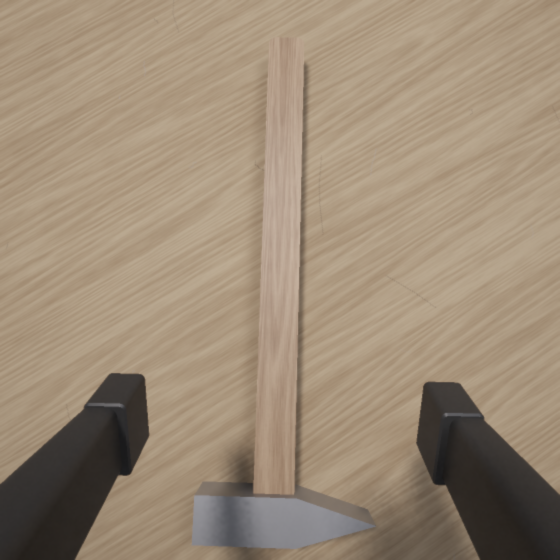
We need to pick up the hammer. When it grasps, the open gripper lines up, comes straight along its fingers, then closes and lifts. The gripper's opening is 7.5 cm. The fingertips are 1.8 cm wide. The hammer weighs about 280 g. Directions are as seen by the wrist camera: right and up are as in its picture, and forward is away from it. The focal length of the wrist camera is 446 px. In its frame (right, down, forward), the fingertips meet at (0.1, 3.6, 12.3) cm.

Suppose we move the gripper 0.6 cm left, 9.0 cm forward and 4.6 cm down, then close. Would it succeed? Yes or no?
Yes

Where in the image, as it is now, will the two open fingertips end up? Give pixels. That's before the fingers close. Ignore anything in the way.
(191, 449) and (348, 454)

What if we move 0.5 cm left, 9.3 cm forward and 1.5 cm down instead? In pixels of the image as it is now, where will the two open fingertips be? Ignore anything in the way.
(193, 383) and (348, 387)

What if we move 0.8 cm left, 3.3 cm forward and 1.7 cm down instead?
(152, 427) and (366, 434)

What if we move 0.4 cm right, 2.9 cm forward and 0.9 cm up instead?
(185, 355) and (405, 361)

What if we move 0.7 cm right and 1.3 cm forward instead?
(184, 394) and (429, 401)
